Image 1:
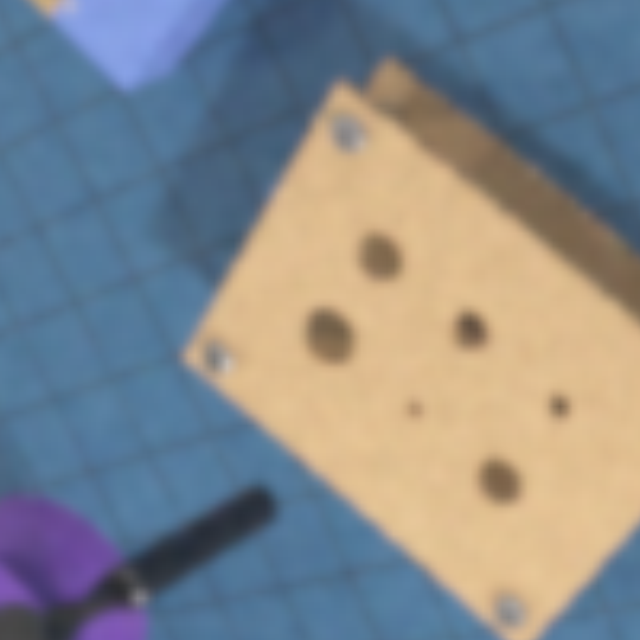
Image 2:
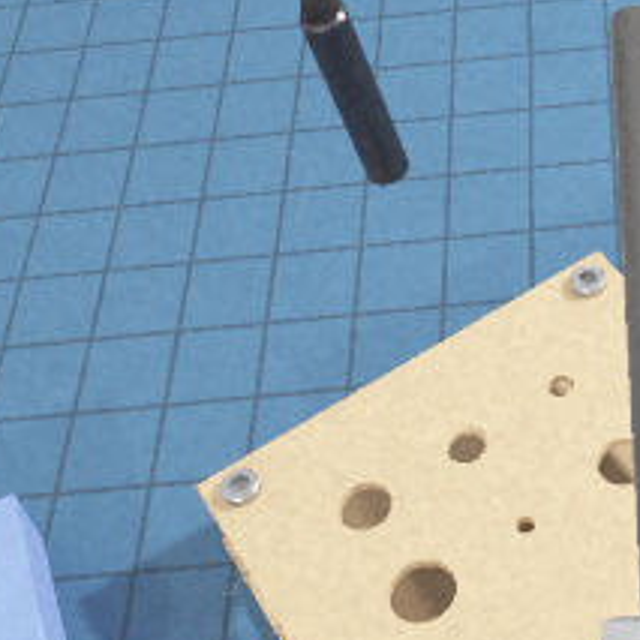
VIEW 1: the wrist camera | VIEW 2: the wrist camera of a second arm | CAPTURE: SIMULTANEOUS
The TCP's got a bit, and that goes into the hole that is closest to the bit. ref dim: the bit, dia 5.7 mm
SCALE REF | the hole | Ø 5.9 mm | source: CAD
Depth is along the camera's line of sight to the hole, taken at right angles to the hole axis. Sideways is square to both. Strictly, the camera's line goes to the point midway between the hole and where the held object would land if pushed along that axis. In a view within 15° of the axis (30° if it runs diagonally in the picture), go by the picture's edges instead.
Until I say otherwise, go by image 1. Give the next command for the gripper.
Tilt the bit's back end 5° toward the bottom of the picture, pivoting on its leading end. Then slide it straight in.
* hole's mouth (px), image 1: (468, 331)
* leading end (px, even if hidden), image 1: (263, 502)
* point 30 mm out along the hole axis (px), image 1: (379, 405)
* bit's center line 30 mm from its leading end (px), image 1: (112, 595)
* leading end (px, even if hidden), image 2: (389, 171)
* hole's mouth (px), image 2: (465, 444)
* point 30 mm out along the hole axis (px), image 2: (432, 325)
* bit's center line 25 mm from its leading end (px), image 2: (330, 34)
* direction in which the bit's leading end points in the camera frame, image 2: [0.18, 0.68, 0.71]
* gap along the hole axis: 62.1 mm
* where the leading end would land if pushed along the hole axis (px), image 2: (465, 444)
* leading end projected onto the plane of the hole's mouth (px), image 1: (468, 331)

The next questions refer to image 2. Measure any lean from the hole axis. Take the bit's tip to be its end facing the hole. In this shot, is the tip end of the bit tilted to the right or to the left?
It's tilted to the right.
